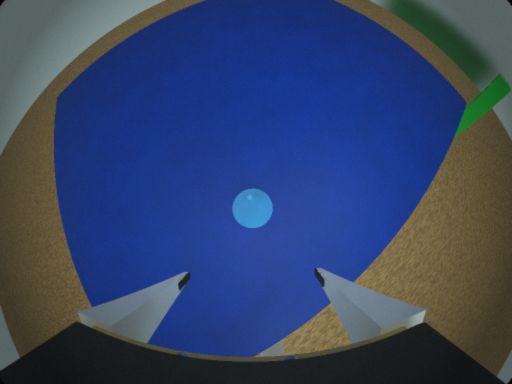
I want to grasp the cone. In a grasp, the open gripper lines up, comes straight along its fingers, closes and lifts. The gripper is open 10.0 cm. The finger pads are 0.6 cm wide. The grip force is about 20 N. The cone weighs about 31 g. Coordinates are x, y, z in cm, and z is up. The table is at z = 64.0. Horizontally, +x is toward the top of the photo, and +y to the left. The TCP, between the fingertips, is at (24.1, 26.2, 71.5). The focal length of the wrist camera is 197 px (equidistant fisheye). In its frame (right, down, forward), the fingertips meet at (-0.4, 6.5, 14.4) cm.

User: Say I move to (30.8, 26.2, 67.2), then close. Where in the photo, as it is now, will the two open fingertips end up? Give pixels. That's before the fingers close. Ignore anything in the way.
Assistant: (207, 205) and (302, 201)

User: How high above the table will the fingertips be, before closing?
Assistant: 3.2 cm

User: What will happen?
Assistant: It's held firmly, and lifts cleanly.

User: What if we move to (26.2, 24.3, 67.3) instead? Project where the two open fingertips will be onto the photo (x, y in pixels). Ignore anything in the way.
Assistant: (223, 250) and (321, 245)

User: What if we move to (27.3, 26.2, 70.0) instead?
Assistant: (197, 237) and (309, 232)

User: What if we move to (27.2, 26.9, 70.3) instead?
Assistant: (188, 237) and (302, 234)

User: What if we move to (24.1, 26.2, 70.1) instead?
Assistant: (196, 273) and (310, 269)

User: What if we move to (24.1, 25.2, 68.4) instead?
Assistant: (212, 271) and (316, 266)

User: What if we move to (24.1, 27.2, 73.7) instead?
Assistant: (168, 277) and (309, 275)

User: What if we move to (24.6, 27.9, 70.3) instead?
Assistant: (178, 265) and (292, 264)

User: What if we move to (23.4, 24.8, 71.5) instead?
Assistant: (207, 283) and (331, 277)
